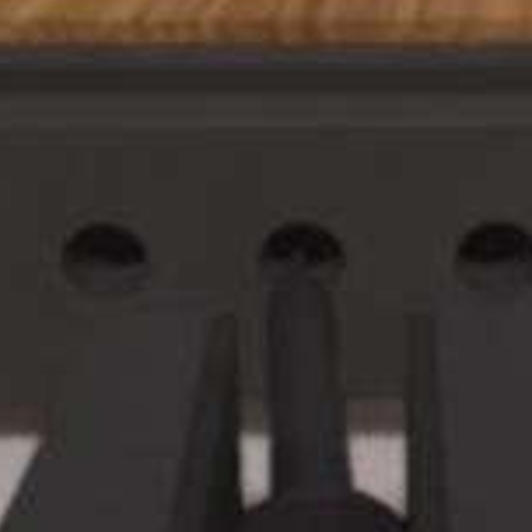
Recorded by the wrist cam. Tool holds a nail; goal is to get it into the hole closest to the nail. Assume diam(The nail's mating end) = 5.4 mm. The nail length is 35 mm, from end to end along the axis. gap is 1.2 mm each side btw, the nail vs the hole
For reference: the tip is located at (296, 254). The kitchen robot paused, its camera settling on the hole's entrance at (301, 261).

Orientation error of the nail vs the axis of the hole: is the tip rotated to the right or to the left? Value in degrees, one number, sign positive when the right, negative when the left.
-5

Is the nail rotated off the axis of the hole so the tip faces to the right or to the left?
Left

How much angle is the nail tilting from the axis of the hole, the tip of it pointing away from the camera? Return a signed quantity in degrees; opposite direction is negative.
1

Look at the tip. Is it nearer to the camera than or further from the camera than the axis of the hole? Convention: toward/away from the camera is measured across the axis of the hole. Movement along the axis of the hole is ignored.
Nearer

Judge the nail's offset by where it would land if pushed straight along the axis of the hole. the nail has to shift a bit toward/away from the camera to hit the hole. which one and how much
away, 5.9 mm
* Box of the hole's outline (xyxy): [257, 222, 345, 298]
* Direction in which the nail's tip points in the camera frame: [-0.09, -0.33, 0.94]
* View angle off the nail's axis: 32°
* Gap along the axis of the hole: 8.3 mm
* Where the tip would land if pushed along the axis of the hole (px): (301, 202)
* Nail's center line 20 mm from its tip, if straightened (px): (283, 415)
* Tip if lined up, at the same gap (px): (297, 316)
